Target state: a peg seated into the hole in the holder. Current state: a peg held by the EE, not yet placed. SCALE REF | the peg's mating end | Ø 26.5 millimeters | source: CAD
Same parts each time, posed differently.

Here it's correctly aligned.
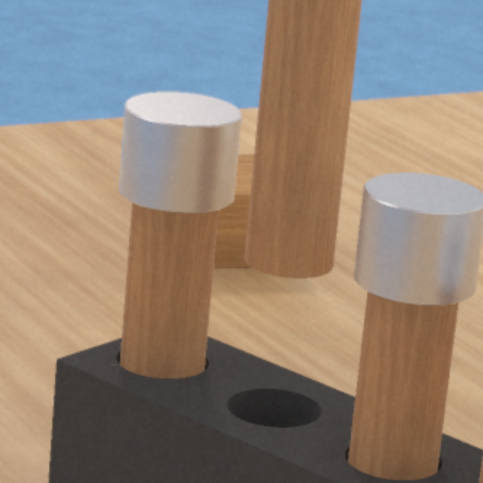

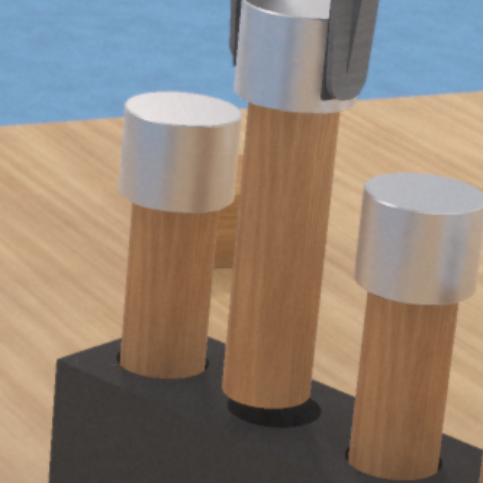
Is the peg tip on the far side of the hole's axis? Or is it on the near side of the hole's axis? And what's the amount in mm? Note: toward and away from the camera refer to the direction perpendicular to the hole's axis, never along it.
Near side, 6.1 mm
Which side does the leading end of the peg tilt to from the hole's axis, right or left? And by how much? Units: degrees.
0 degrees
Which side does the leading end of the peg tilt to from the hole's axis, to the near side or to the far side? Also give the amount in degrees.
0 degrees
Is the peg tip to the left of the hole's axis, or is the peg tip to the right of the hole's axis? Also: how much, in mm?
Left, 3.0 mm
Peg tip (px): x=266, y=390
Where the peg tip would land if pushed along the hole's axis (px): x=263, y=415
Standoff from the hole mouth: 8.2 mm

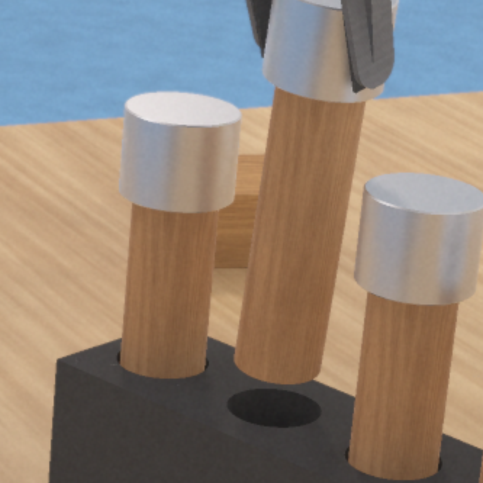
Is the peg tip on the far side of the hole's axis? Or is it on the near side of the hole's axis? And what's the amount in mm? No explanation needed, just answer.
Far side, 2.0 mm
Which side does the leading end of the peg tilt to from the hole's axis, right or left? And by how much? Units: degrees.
Left, 3 degrees
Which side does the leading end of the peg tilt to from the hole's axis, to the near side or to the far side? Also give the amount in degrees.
Far side, 4 degrees
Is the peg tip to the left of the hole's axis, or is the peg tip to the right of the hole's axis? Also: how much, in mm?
Left, 0.4 mm
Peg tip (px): x=277, y=363
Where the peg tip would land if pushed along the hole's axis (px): x=273, y=404
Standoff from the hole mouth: 13.9 mm

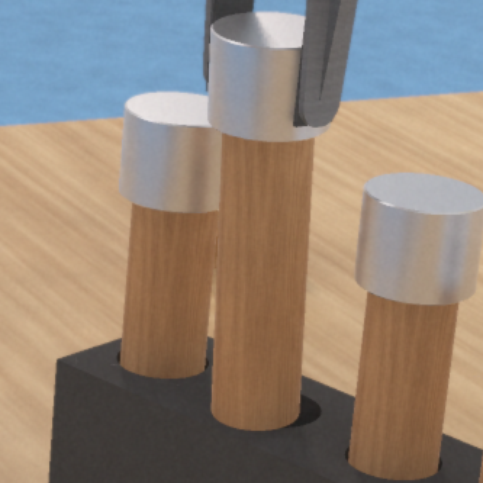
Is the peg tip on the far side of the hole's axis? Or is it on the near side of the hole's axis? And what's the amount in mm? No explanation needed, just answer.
Near side, 5.7 mm
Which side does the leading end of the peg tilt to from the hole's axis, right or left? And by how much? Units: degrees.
Right, 3 degrees
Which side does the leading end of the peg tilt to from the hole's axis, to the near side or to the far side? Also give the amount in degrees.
Far side, 3 degrees
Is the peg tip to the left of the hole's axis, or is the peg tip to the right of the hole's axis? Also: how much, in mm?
Left, 5.6 mm
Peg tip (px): x=255, y=410
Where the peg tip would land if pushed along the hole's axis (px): x=255, y=413
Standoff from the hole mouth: 1.0 mm

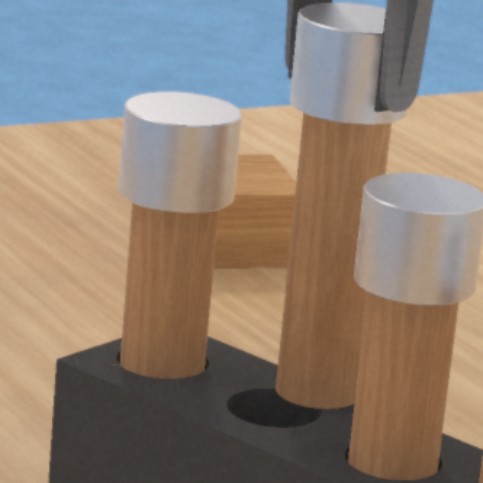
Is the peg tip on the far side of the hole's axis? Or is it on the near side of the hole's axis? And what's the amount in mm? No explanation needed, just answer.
Far side, 14.5 mm
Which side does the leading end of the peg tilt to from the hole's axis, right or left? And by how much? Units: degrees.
0 degrees
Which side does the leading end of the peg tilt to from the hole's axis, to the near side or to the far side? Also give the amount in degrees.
0 degrees
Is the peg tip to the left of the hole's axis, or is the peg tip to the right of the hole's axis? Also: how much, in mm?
Right, 12.9 mm
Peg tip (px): x=318, y=391
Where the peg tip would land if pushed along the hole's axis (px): x=318, y=392
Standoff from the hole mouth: 0.6 mm

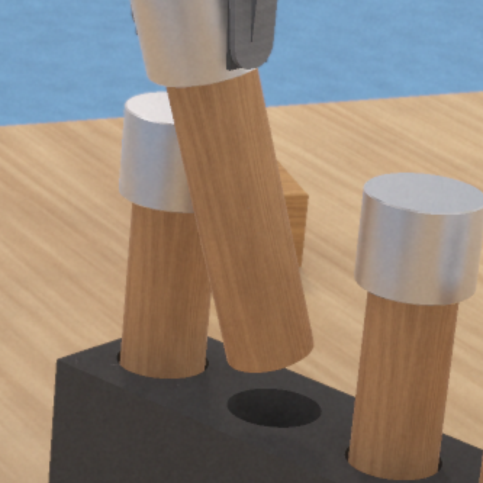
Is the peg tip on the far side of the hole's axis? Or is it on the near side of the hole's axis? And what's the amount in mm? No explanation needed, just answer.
Near side, 4.6 mm
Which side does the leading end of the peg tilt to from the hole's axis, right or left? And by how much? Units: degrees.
Right, 16 degrees
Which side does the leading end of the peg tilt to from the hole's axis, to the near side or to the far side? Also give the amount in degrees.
Far side, 5 degrees
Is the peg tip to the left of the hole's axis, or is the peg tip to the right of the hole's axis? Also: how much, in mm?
Left, 2.8 mm
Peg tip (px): x=270, y=351
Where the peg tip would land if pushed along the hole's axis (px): x=264, y=412
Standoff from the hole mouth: 20.4 mm

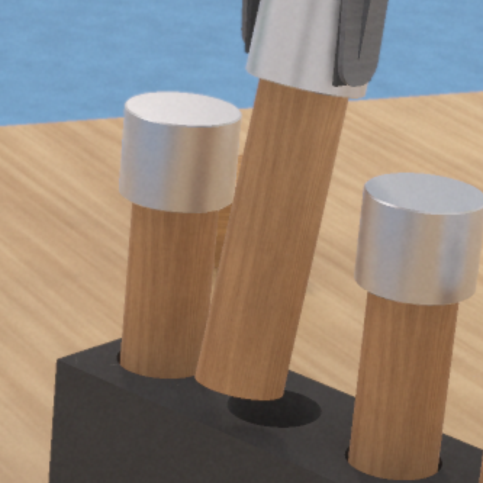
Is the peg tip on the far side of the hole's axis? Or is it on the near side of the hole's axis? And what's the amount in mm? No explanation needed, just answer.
Near side, 14.2 mm
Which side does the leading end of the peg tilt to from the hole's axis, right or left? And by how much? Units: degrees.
Left, 7 degrees
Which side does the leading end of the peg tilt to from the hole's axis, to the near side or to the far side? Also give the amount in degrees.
Near side, 8 degrees
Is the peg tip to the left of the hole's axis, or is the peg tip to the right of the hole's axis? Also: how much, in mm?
Left, 11.1 mm
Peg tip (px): x=239, y=385
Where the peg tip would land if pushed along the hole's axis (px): x=235, y=423
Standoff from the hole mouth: 12.5 mm

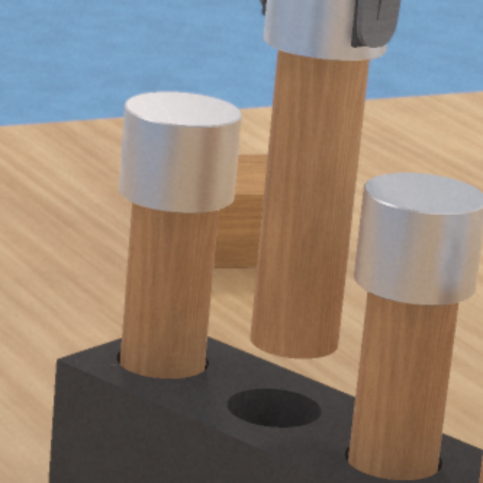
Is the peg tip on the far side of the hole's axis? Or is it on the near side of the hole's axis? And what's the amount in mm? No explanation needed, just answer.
Near side, 3.3 mm
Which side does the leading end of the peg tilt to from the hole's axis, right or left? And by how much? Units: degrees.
0 degrees
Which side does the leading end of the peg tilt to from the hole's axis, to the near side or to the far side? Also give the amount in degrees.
0 degrees
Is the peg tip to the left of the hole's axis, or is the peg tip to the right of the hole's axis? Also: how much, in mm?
Right, 4.0 mm
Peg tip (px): x=294, y=341
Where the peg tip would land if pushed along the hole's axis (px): x=286, y=413
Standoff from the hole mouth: 23.6 mm
